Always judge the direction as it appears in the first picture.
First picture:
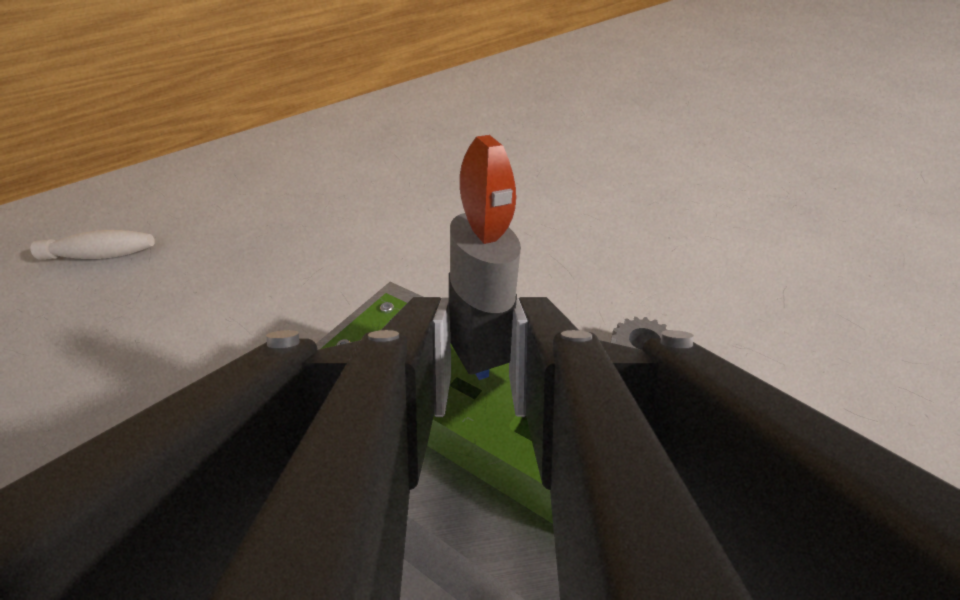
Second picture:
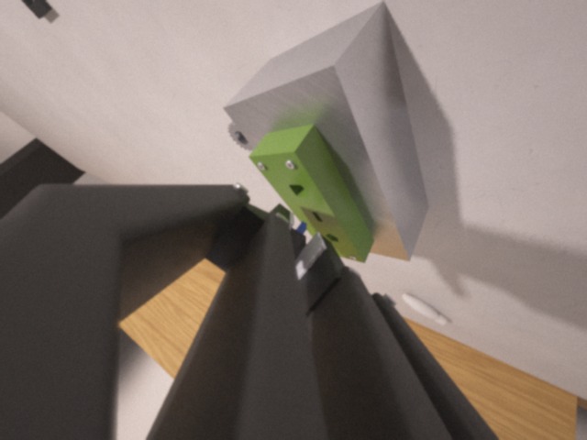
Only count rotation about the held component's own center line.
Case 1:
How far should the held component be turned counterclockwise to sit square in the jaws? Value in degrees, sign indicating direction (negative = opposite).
-25
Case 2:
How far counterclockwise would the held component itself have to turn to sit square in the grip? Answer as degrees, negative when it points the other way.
-25
